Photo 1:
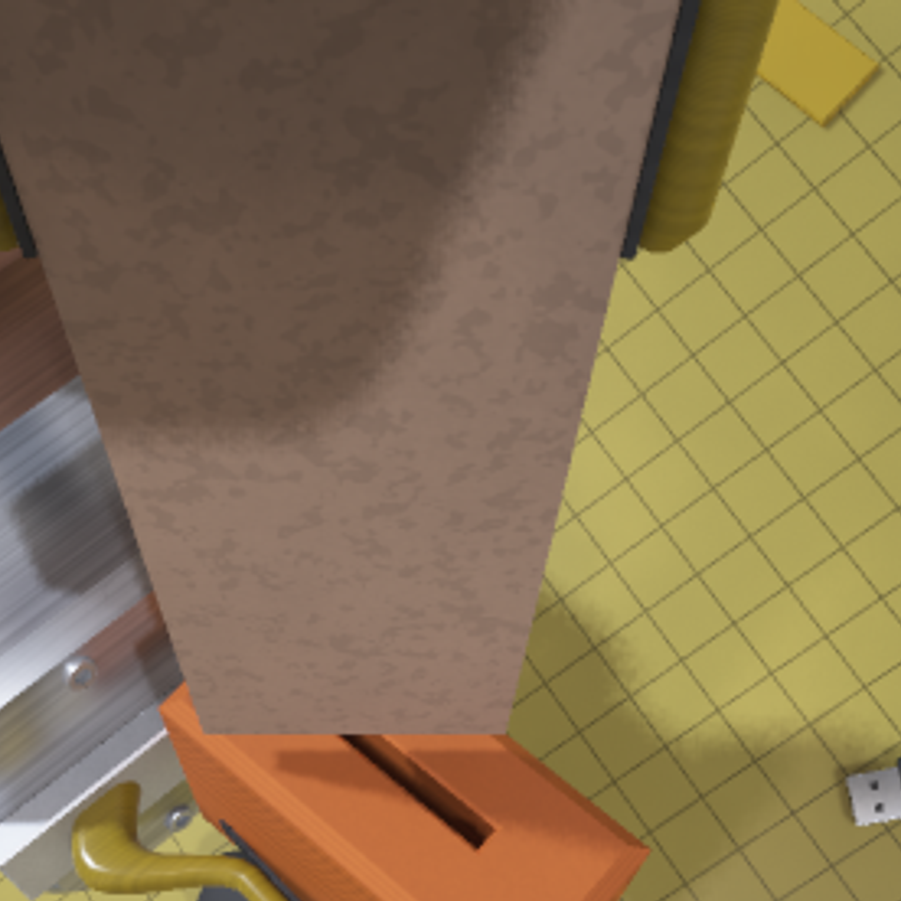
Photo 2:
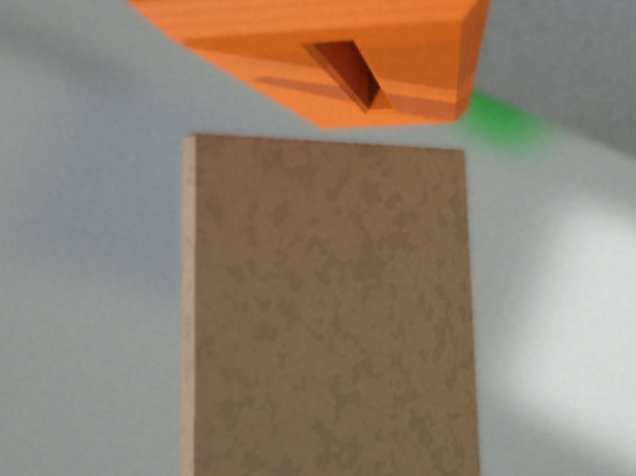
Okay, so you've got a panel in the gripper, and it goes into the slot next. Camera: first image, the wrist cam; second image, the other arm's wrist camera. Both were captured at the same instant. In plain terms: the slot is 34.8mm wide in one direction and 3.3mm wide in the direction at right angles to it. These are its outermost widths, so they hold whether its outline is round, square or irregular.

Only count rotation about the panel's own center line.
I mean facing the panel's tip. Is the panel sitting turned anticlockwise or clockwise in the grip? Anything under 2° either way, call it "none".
none
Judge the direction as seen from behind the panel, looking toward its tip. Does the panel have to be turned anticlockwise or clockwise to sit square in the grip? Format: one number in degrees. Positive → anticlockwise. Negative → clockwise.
0
